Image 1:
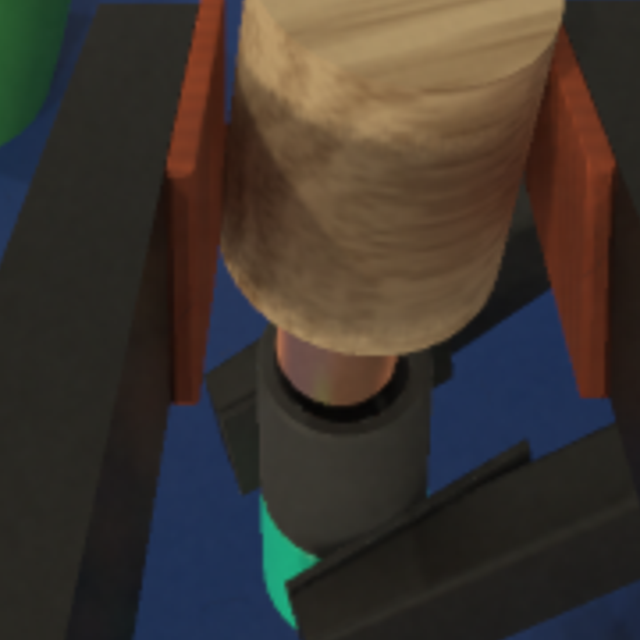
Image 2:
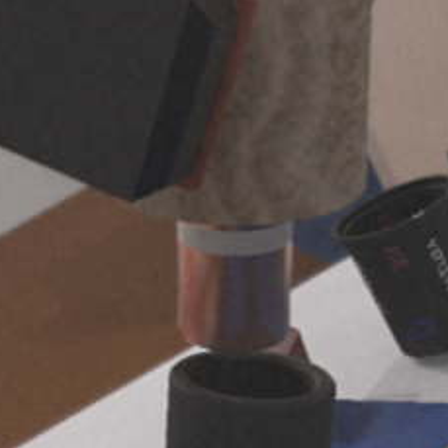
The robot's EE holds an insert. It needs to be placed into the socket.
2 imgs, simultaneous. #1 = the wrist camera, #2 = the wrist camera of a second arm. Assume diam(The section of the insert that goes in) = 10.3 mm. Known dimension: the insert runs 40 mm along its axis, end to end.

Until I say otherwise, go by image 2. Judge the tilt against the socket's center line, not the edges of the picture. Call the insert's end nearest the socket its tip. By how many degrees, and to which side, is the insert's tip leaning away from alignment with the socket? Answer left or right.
3 degrees, right
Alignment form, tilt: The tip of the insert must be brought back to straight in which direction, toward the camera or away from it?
The tip must be brought back 7° toward the camera.
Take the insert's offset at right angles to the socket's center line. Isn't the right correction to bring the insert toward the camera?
Yes
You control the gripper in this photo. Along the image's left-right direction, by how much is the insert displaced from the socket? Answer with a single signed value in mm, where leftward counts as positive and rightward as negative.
+1.9 mm
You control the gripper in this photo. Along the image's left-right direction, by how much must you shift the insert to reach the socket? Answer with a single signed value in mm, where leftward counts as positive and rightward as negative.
-1.9 mm
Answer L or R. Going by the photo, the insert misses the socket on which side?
L
